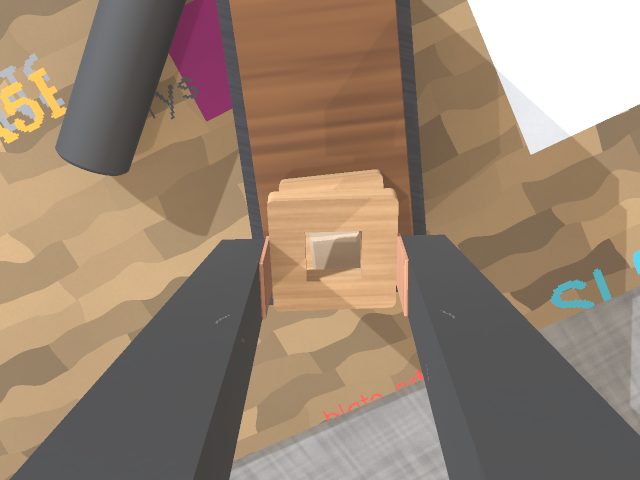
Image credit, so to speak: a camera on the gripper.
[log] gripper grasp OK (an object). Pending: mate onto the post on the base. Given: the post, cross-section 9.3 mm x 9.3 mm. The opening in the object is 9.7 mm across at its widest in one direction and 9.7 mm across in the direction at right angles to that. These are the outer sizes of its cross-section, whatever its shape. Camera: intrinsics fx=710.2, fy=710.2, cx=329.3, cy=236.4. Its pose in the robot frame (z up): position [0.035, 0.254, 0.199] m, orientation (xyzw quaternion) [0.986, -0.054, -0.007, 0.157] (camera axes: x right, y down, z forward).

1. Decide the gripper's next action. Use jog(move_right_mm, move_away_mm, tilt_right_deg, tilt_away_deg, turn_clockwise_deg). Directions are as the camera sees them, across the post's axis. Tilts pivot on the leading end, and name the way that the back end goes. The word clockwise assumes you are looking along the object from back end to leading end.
jog(0.6, 4.7, -1, -10, -5)

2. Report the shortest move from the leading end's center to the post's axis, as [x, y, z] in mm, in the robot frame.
[0.2, -4.7, 0.0]

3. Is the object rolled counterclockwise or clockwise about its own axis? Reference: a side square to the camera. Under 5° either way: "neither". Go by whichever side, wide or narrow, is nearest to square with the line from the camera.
neither

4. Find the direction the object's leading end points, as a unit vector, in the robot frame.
[-0.01, 0.18, -0.98]

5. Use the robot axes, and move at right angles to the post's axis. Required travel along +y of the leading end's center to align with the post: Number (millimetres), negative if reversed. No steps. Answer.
-4.7
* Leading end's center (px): [333, 245]
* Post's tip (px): [336, 259]
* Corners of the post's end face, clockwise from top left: [312, 241], [356, 237], [360, 277], [317, 281]
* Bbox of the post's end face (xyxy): [312, 237, 360, 281]
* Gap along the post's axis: 5.3 mm
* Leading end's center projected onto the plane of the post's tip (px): [332, 236]
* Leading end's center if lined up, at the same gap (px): [337, 269]
